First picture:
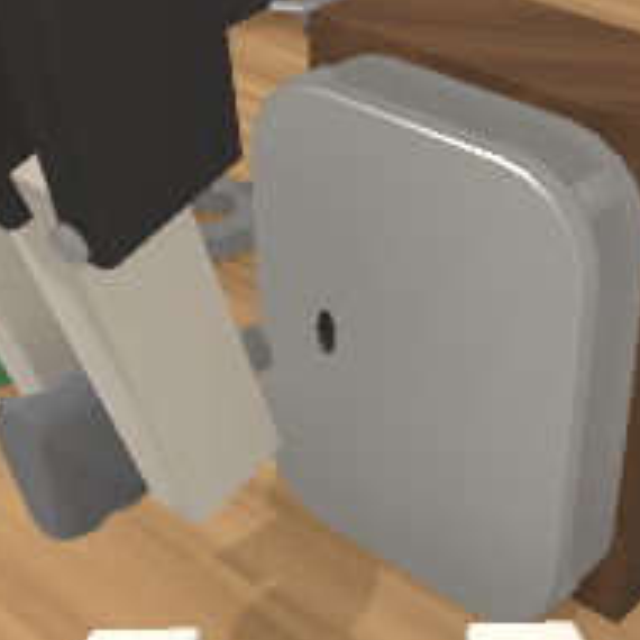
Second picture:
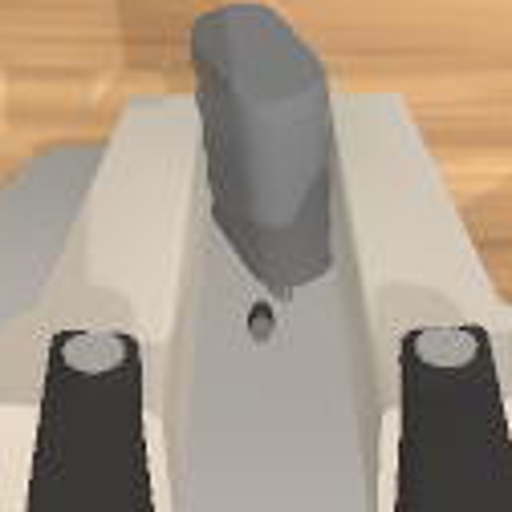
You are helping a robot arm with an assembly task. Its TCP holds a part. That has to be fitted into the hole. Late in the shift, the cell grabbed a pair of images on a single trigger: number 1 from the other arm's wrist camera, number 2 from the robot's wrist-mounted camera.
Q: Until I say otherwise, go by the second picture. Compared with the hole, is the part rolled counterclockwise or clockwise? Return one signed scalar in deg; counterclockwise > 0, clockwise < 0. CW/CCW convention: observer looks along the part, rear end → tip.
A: +28
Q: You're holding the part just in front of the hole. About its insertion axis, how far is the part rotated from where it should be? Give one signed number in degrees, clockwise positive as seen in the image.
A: -28°
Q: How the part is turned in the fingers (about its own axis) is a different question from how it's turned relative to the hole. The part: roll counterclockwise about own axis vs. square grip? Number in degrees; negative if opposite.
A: +27
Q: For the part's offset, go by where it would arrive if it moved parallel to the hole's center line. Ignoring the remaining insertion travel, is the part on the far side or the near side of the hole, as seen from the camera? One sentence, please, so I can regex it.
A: It is on the near side.
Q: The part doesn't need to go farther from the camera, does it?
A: Yes, it does.
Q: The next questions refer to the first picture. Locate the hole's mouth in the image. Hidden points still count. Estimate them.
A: (326, 332)
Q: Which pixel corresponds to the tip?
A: (262, 344)
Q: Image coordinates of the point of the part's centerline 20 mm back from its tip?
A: (169, 399)
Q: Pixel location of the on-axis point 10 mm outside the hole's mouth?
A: (282, 357)
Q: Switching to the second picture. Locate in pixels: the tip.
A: (276, 285)
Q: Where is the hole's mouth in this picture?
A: (261, 321)
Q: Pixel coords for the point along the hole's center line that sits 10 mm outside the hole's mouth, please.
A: (259, 281)
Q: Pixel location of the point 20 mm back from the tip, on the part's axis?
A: (268, 194)
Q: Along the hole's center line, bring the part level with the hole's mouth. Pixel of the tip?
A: (277, 332)
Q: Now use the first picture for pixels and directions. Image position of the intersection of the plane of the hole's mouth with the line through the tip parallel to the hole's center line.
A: (314, 314)
